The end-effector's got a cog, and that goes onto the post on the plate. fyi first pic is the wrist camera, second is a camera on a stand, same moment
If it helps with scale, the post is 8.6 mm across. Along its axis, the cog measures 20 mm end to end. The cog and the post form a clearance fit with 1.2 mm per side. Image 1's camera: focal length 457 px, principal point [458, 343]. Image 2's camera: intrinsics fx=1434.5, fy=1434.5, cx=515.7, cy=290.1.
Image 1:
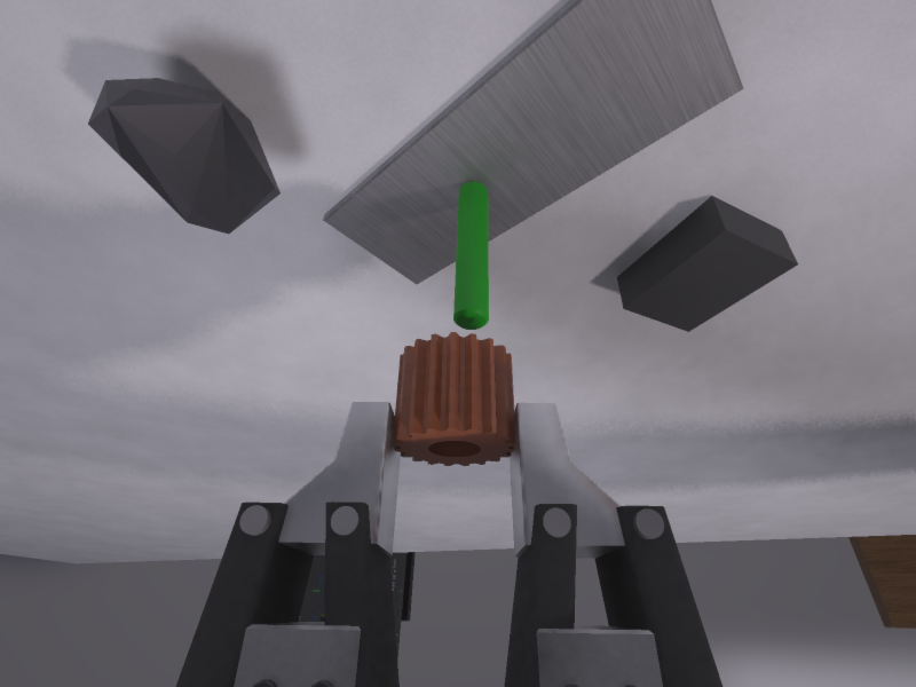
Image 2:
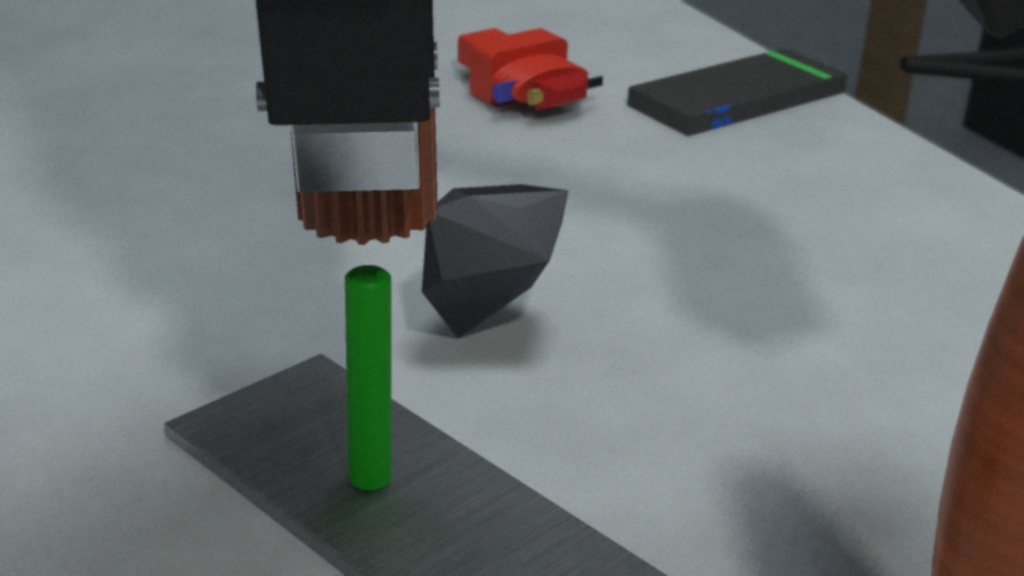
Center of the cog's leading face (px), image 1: [455, 361]
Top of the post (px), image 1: [471, 321]
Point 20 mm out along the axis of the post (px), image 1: [469, 396]
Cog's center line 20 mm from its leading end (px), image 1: [454, 447]
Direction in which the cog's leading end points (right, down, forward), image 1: [0.01, -0.86, 0.51]
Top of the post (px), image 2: [367, 274]
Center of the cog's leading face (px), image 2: [367, 211]
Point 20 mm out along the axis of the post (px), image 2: [366, 175]
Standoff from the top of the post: 11.3 mm
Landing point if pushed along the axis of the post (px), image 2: [368, 265]
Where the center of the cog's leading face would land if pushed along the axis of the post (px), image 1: [457, 321]
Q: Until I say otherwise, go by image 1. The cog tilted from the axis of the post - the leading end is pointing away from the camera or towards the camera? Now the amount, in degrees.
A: Towards, 2 degrees
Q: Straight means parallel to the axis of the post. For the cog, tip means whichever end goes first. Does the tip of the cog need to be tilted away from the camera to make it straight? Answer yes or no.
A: yes
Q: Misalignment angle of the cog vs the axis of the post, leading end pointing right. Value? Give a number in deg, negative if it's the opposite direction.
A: -1
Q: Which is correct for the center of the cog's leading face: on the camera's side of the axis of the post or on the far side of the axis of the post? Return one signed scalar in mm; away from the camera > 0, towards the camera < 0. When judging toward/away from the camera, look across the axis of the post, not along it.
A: 0.0
